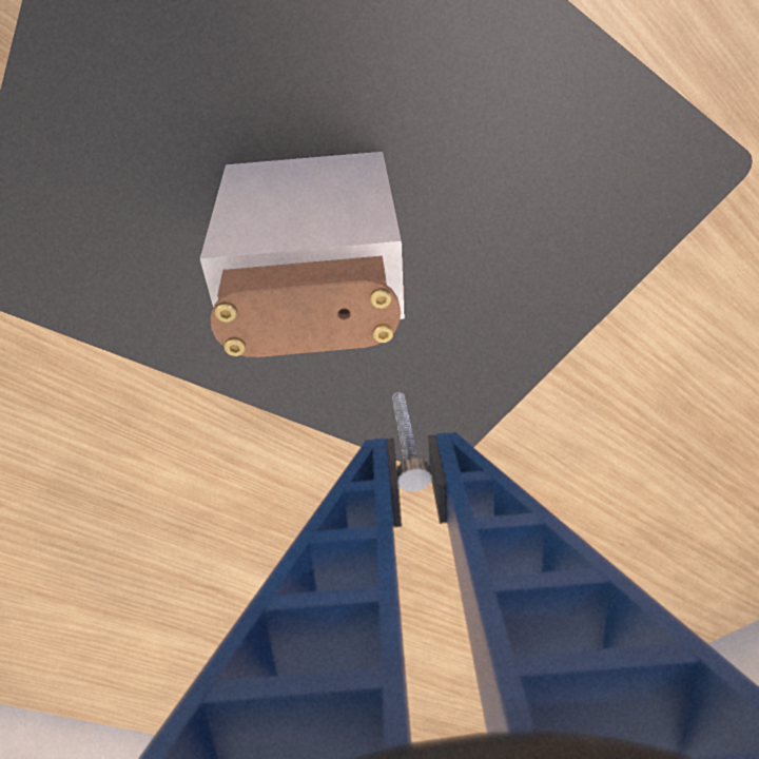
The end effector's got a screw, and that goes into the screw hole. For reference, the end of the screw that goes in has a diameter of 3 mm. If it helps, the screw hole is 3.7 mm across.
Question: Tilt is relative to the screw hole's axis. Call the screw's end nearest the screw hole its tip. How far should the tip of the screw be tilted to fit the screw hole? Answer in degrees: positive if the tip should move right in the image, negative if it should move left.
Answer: +2°

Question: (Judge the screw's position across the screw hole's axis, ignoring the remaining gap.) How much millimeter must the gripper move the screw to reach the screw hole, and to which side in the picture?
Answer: 11.7 mm to the left

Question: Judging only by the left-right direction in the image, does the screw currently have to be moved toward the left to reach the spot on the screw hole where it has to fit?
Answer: Yes
